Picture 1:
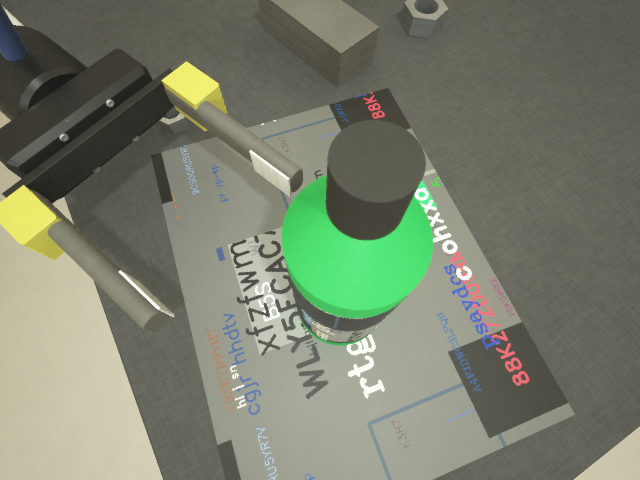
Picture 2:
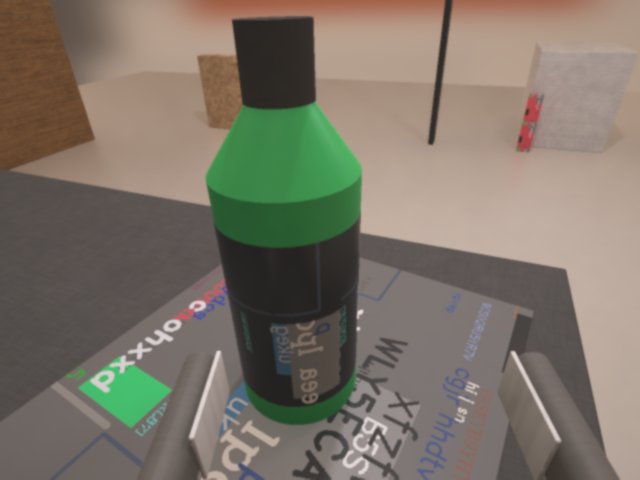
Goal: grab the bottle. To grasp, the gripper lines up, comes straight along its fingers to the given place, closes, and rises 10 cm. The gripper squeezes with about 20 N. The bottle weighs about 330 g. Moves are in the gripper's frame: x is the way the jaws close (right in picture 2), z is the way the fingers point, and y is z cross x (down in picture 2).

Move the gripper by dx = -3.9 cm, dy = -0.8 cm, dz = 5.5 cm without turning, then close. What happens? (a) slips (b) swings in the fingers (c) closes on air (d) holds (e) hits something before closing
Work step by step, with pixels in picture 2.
Open fingertips: (168, 265) and (377, 264)
Their height above the table: 8.2 cm
Way in: clear.
The fingers overlap it by 2.7 cm from their tips.
Width at the pads: 6.2 cm
Once gripped, the pads press on it about 10° from head-on.
Weight: about 330 g
Center of mass: (292, 271)
The pads can hold that.
Answer: d

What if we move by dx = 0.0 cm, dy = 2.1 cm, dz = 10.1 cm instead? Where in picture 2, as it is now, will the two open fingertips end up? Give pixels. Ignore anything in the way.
(269, 260) and (432, 259)

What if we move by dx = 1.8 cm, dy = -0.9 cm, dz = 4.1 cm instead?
(285, 281) and (515, 280)

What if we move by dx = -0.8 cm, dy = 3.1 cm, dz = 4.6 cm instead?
(240, 338) and (438, 338)

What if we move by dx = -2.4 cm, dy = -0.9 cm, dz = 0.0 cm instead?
(154, 354) and (439, 354)

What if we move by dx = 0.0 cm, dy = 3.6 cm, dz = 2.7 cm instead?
(251, 376) and (463, 377)

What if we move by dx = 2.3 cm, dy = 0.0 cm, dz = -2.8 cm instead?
(282, 448) and (622, 451)
